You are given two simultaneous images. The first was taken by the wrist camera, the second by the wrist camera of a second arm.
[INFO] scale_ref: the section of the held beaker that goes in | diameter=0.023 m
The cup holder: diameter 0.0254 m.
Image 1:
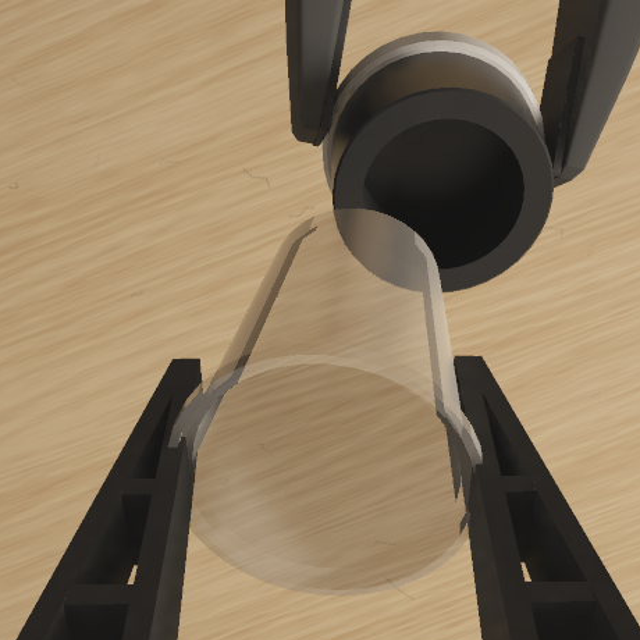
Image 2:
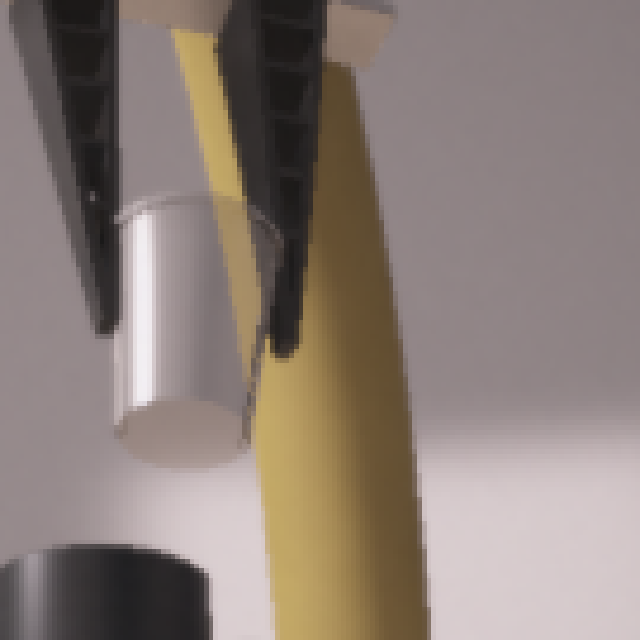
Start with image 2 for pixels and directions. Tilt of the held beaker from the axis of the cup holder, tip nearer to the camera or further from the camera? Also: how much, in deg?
nearer, 4°
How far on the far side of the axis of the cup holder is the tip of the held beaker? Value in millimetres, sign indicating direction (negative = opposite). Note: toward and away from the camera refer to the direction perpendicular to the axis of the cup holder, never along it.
3.7
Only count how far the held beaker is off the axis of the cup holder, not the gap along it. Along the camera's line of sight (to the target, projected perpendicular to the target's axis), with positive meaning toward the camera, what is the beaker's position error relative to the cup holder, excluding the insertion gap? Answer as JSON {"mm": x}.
{"mm": -3.7}
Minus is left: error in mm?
14.0 mm
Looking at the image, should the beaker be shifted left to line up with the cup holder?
Yes
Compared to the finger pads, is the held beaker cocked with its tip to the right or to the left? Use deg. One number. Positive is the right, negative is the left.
-6
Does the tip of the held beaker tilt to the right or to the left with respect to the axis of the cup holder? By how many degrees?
left, 5°
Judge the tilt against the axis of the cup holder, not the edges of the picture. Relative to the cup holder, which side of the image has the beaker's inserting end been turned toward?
Left
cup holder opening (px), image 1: [442, 197]
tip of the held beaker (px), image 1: [355, 284]
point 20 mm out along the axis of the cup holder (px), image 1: [455, 256]
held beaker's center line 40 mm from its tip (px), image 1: [324, 477]
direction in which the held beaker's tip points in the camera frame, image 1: [0.12, -0.62, 0.78]
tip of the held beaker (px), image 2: [183, 436]
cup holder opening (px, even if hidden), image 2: [100, 585]
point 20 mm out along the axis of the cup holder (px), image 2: [100, 470]
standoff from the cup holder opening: 27.9 mm
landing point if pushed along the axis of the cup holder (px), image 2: [188, 592]
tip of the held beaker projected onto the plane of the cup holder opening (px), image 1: [350, 198]
